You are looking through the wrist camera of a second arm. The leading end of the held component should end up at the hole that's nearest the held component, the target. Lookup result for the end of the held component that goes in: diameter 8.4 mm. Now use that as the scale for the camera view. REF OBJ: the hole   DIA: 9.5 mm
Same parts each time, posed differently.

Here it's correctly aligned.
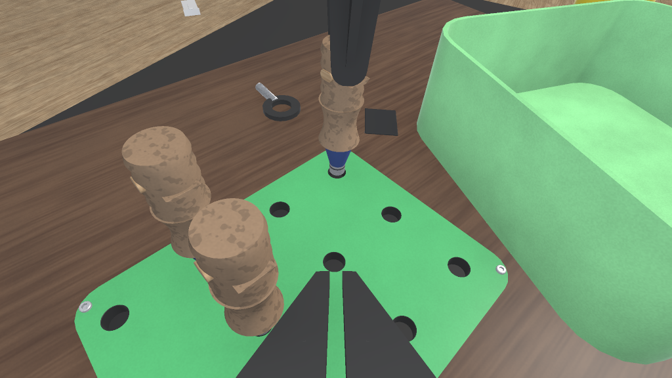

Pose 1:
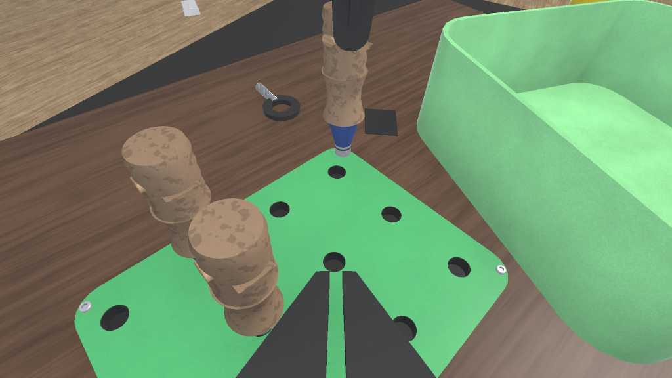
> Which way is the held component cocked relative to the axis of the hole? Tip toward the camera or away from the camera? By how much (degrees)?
toward, 5 degrees

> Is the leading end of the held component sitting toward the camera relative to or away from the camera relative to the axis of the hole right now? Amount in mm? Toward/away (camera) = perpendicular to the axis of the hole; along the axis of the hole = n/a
away, 3.4 mm

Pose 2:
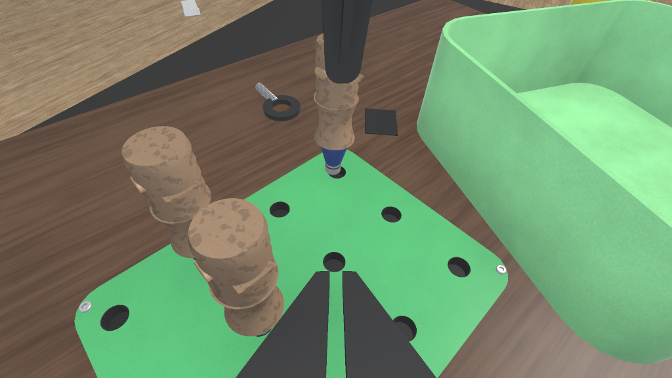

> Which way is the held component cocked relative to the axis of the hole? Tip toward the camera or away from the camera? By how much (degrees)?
toward, 1 degree

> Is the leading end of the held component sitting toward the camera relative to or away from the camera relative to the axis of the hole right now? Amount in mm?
away, 0.4 mm

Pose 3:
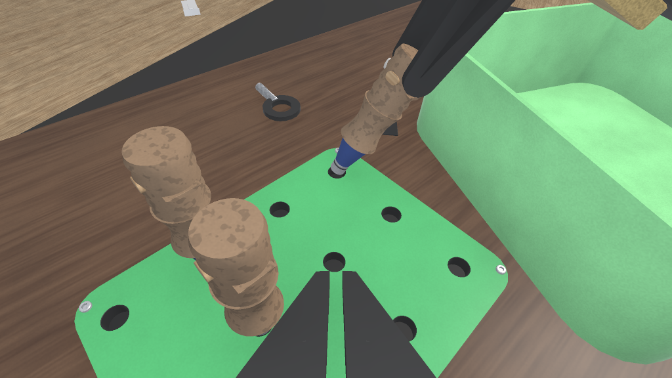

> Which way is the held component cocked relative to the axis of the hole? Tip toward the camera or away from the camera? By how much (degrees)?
toward, 5 degrees

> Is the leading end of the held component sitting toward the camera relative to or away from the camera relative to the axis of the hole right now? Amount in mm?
away, 0.1 mm

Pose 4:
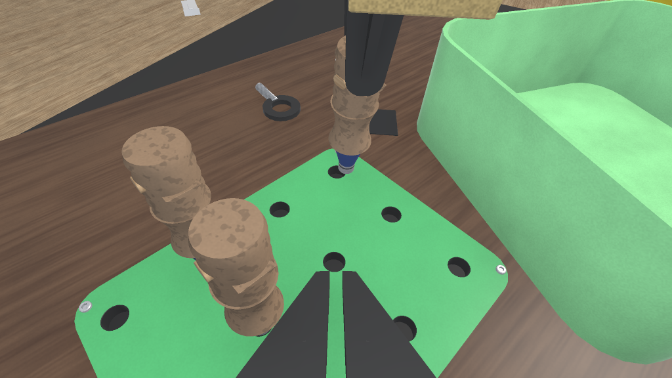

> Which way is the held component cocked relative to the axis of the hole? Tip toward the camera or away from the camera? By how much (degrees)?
away, 7 degrees

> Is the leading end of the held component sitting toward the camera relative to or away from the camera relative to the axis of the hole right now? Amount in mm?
toward, 2.6 mm
